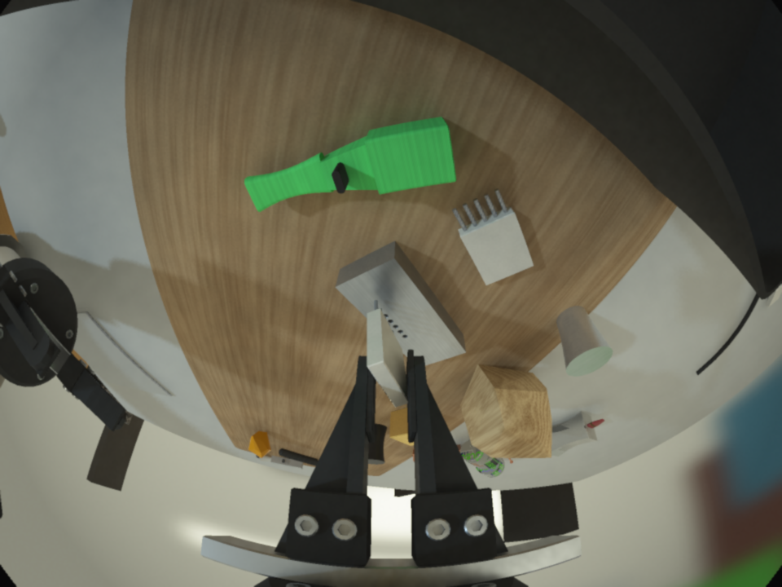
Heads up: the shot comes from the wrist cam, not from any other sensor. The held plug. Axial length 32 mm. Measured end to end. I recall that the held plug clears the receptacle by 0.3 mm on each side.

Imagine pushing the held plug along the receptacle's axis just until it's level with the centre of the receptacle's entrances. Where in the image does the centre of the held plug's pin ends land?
x=384, y=310
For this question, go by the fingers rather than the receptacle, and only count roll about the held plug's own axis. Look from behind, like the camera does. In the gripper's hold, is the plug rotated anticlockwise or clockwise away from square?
It's rotated anticlockwise by 23 degrees.
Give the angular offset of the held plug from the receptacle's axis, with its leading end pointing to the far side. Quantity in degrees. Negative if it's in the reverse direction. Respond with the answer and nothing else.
14
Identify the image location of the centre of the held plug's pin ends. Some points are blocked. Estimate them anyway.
x=384, y=317
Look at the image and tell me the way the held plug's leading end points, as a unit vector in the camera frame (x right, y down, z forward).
[-0.07, -0.49, 0.87]
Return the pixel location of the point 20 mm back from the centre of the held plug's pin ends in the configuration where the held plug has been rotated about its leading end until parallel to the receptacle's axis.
x=380, y=366
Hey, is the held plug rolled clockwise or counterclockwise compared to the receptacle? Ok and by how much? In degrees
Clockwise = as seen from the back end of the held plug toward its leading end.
clockwise, 10 degrees
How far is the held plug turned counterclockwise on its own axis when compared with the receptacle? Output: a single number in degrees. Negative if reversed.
-10
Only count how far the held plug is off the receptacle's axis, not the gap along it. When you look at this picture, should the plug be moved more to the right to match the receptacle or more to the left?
right
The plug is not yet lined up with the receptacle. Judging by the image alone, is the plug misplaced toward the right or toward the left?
Toward the left
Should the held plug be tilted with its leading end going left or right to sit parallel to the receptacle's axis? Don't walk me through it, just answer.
right
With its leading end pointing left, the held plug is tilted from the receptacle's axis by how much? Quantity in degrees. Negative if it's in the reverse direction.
5
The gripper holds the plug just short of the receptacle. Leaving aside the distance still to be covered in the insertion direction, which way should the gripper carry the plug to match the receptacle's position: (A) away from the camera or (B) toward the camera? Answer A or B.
A
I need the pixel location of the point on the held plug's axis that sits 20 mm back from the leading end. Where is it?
x=387, y=356
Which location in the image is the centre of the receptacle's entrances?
x=395, y=326
